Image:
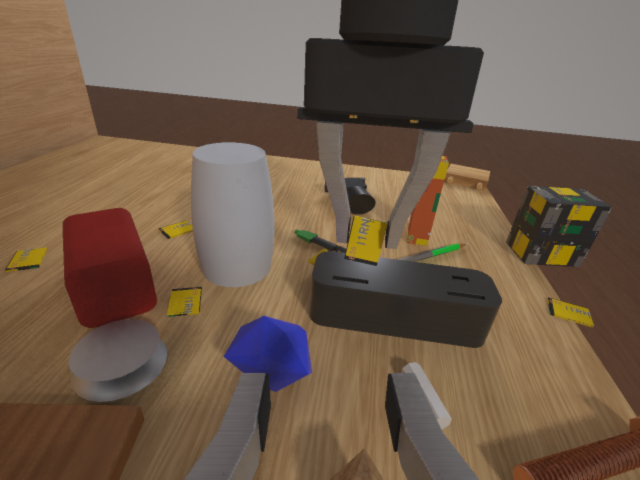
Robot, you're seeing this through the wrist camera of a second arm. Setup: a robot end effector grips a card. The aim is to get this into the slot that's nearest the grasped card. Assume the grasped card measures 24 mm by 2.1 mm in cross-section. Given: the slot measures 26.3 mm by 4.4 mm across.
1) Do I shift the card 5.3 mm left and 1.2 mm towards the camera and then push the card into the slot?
No. Swing the card's tail end 5° left and 17° towards the camera, pivoting on its lower end. Then make that move, and slide it straight in.
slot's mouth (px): (350, 279)
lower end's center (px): (360, 262)
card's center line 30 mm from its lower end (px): (370, 222)
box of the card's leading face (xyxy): [343, 258, 376, 266]
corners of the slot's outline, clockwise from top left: (333, 275), (368, 280), (368, 283), (332, 279)
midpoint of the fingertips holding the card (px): (366, 241)
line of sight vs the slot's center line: 53°
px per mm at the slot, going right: 1.4
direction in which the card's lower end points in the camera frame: [-0.20, 0.95, 0.24]
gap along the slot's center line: 15.7 mm
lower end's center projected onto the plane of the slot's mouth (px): (357, 279)
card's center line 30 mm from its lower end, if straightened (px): (365, 225)
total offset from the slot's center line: 5.5 mm
